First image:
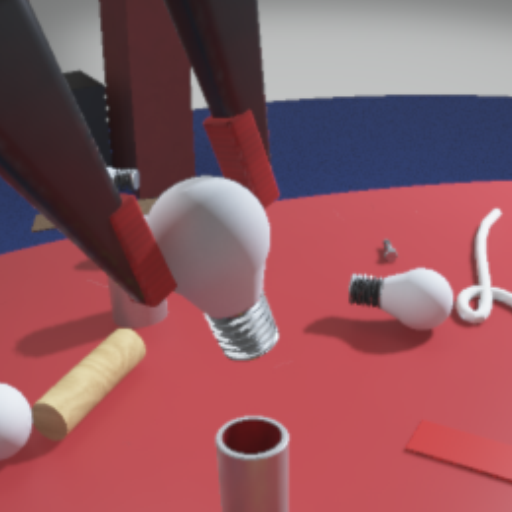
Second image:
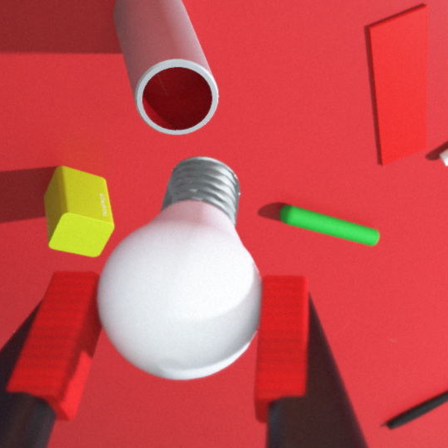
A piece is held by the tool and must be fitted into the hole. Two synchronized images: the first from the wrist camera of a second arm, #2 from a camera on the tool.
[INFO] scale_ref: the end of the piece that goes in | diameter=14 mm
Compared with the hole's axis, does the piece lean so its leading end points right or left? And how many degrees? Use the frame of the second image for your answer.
18° right

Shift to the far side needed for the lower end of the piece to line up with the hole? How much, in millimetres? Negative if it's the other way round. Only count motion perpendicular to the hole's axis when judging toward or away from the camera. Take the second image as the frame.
-1

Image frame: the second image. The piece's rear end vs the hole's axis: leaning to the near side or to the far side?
near side

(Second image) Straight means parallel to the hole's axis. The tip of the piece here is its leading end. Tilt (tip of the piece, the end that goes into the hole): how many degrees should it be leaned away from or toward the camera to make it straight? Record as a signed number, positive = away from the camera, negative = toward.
-8°
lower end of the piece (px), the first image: (251, 342)
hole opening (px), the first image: (252, 436)
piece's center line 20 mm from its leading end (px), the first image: (222, 275)
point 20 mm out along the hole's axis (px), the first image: (249, 368)
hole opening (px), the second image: (178, 100)
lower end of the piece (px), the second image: (205, 183)
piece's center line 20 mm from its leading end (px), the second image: (191, 255)
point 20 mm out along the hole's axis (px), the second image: (197, 157)
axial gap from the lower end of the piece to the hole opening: 27 mm
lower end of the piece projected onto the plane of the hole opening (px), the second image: (178, 103)
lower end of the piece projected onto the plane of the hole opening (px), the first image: (254, 437)
